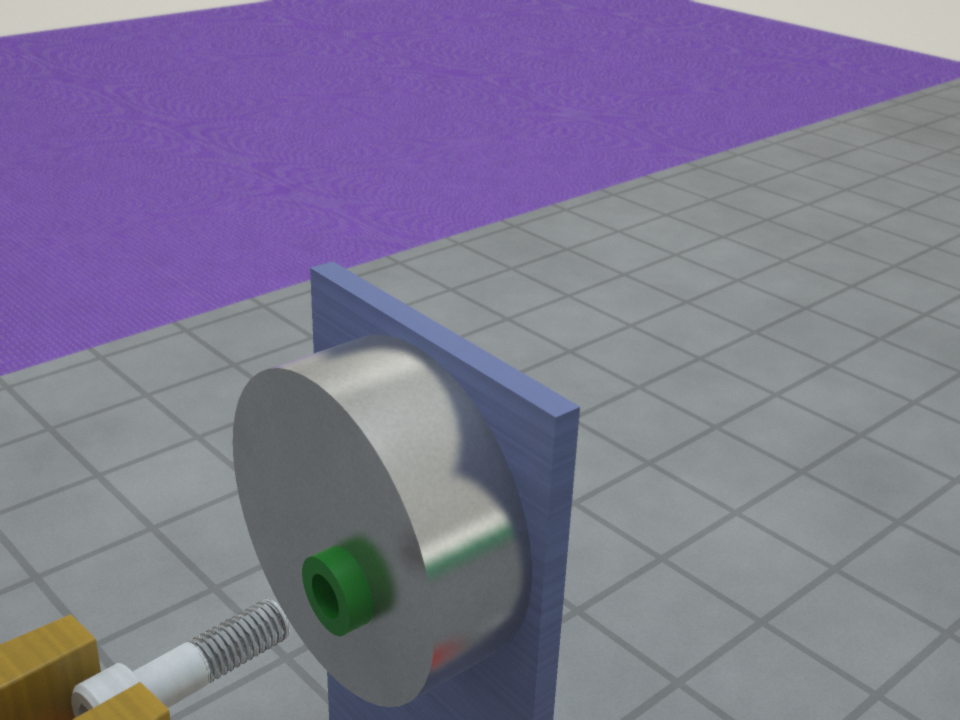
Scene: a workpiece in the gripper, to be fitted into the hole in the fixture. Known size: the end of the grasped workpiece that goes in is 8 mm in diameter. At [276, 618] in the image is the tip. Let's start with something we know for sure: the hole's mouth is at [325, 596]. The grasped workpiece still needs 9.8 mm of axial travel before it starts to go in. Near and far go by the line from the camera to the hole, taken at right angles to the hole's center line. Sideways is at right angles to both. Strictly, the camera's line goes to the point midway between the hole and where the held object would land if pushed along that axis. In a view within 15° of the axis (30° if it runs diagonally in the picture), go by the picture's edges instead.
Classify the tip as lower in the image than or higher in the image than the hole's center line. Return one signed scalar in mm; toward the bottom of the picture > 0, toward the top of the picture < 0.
-0.3
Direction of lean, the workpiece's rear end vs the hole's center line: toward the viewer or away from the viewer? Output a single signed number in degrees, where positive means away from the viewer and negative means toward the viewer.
-5
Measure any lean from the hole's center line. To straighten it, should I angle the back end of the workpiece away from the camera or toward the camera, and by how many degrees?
Away from the camera, 5 degrees
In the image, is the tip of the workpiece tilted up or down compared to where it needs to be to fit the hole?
up
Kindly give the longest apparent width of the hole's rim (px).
49 px
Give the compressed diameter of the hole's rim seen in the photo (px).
20 px
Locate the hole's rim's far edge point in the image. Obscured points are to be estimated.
[316, 600]
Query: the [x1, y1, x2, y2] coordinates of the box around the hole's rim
[311, 573, 338, 619]
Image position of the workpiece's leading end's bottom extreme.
[286, 638]
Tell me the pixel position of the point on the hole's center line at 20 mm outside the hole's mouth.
[223, 645]
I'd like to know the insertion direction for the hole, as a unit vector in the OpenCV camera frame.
[0.76, -0.29, 0.58]
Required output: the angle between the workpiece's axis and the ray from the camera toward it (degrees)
64 deg
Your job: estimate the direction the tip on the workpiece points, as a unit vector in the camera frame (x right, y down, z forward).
[0.70, -0.32, 0.65]
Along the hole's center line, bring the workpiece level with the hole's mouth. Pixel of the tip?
[324, 595]
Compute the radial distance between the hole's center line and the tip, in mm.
0.3 mm
